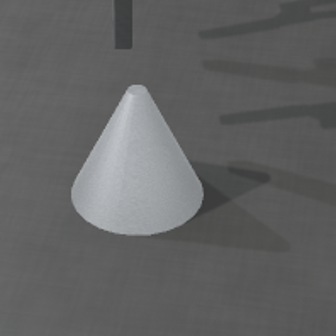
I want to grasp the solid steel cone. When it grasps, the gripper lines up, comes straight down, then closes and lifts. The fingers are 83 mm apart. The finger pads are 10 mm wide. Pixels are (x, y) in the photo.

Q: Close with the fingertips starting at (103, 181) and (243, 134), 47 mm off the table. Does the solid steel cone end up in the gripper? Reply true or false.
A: false
